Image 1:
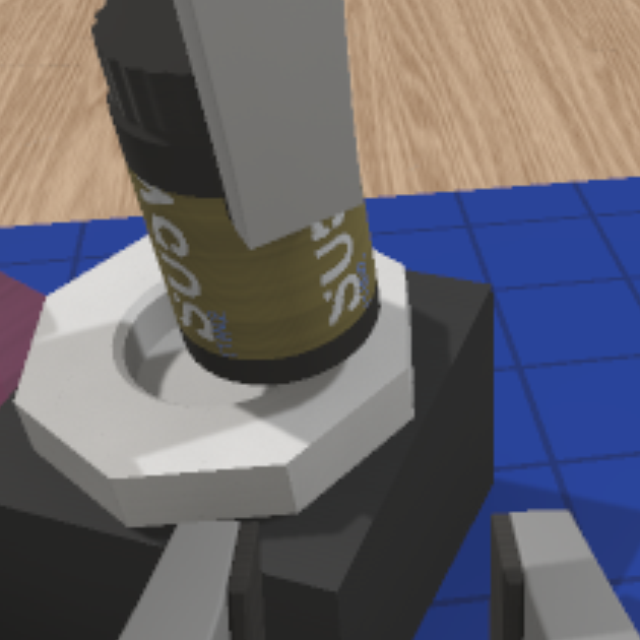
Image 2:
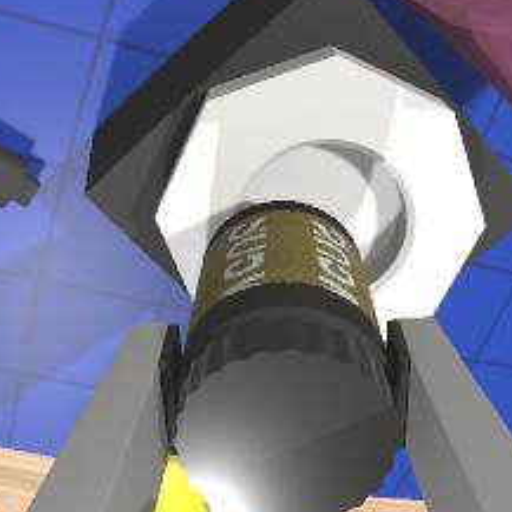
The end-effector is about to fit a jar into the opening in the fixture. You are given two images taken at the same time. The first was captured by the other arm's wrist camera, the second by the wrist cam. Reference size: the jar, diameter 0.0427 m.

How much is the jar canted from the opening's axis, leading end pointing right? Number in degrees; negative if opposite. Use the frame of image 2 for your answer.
+2

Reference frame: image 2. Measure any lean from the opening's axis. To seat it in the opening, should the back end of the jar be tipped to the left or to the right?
right

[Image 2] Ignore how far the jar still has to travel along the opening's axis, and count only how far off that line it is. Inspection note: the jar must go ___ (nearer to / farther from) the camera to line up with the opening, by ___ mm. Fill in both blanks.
Nearer to, 7.9 mm

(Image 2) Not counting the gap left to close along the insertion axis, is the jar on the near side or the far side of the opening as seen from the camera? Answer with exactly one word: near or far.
far

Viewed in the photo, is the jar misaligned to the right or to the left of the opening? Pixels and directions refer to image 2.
Left

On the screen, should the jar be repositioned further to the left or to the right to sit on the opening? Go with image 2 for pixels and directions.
It should be repositioned further to the right.

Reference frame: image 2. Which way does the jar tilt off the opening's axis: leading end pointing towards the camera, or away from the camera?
Away

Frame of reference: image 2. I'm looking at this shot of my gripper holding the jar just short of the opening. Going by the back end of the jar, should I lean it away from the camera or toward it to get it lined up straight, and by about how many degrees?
Away from the camera, 2°

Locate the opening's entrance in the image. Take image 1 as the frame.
(225, 327)

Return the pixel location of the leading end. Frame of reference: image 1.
(283, 318)

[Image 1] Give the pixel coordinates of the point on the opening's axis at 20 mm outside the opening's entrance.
(207, 256)

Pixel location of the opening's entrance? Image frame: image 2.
(325, 228)

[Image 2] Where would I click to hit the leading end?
(282, 273)

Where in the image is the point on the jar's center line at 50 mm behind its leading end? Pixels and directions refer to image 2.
(284, 373)

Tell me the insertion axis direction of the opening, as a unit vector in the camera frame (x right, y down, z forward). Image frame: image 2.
[-0.11, -0.34, 0.93]

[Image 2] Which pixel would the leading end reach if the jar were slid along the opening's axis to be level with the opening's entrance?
(280, 263)

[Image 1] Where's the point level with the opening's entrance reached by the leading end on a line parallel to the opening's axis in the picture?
(287, 340)
